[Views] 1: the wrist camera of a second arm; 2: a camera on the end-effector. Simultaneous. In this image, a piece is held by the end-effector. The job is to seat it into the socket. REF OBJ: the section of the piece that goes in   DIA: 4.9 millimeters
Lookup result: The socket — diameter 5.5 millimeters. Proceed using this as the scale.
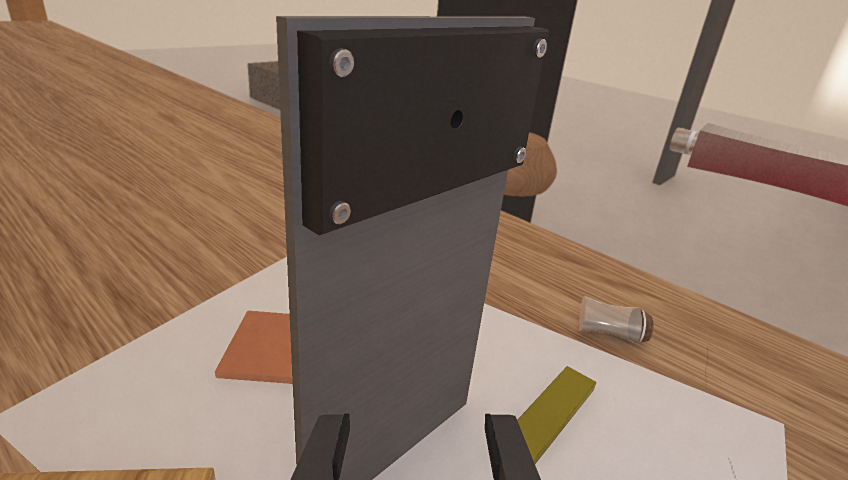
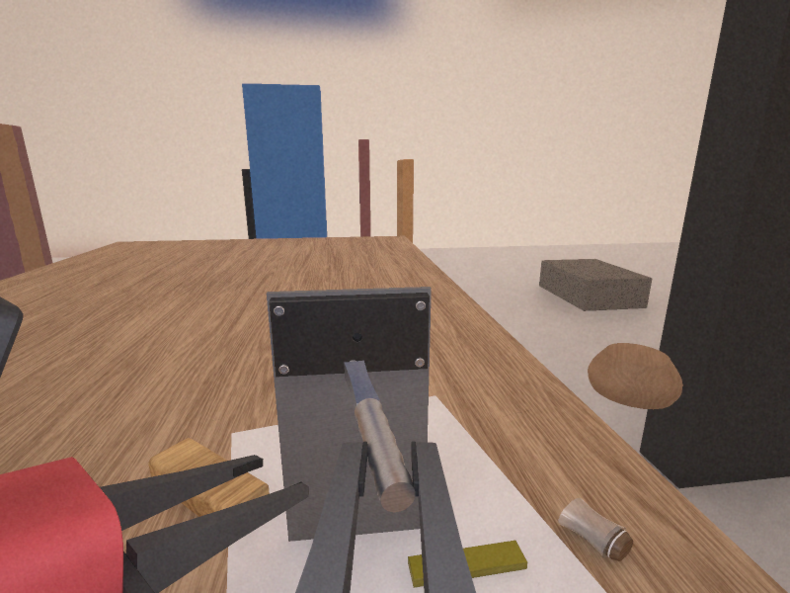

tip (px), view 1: [673, 138]
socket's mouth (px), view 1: [457, 119]
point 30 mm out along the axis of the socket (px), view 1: [544, 148]
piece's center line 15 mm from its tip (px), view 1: [752, 157]
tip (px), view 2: [352, 364]
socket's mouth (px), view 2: [357, 337]
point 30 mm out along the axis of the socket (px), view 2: [359, 358]
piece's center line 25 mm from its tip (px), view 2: [362, 391]
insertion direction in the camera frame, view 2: [-0.12, -0.28, 0.95]
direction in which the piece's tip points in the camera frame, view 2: [-0.24, -0.28, 0.93]
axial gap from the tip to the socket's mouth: 61.4 mm
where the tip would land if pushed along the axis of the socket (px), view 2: [350, 319]
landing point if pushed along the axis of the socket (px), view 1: [453, 79]

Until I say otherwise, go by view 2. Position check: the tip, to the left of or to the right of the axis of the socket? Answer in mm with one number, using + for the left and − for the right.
3.3

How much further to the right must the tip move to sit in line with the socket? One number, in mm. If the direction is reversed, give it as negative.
3.3

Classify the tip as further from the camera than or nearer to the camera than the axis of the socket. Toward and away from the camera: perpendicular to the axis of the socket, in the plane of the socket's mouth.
nearer

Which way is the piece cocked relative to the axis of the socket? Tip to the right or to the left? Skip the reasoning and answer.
left

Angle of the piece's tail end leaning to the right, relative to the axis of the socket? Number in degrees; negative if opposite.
7

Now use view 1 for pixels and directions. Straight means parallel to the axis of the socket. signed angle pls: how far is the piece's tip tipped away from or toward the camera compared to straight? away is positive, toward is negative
-7°

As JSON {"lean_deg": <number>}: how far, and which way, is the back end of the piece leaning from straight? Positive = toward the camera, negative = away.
{"lean_deg": -7}
